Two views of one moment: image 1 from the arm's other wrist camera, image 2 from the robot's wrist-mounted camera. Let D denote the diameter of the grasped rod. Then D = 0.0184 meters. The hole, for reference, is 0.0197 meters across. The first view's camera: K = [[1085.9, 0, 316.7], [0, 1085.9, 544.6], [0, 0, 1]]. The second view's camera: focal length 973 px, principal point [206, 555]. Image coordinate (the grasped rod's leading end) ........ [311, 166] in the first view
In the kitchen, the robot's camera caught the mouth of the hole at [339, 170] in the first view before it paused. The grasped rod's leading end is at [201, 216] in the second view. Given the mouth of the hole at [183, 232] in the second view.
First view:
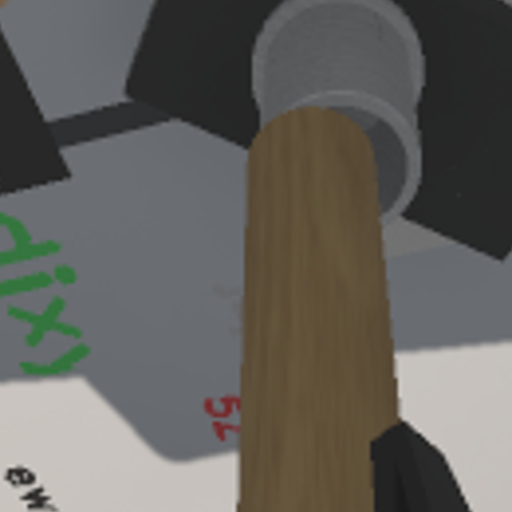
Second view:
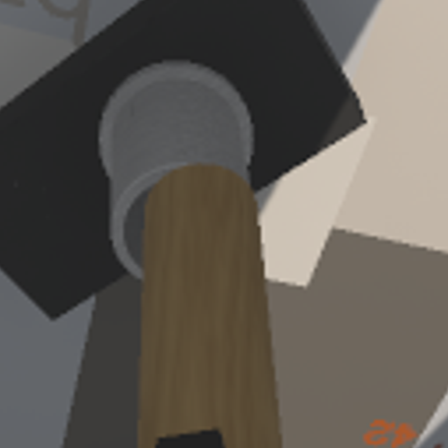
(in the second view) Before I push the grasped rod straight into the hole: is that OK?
Not yet. Swing the grasped rod's rear end 2 degrees right, pivoting on its tip. Shift the grasped rod 3 mm left and 3 mm away from the camera. Then slide it straight in.

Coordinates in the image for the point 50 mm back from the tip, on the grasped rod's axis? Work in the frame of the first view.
[319, 413]

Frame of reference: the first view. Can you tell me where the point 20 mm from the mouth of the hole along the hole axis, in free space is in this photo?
[341, 252]

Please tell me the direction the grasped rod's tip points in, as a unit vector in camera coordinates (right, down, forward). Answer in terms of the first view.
[-0.02, -0.78, 0.62]

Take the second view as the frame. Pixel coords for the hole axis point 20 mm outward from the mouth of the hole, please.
[190, 308]

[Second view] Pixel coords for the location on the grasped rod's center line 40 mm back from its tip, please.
[207, 384]

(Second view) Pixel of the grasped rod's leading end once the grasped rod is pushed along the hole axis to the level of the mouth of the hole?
[201, 214]

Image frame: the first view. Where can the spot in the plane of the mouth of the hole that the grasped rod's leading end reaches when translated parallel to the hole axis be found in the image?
[311, 164]

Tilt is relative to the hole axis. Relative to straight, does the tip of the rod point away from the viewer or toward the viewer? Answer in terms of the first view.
toward

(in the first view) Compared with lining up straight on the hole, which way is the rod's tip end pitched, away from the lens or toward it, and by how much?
Toward the lens, 2°
